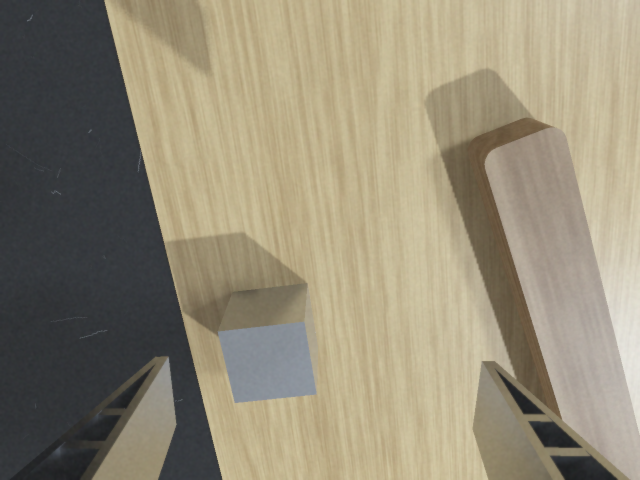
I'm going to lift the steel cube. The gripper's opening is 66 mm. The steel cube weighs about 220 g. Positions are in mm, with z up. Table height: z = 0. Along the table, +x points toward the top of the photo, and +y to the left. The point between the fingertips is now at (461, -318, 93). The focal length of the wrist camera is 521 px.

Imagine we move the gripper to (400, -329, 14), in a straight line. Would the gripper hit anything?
Yes.

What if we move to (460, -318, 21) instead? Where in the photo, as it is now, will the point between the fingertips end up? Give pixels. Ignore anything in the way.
(325, 265)

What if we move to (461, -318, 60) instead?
(325, 319)
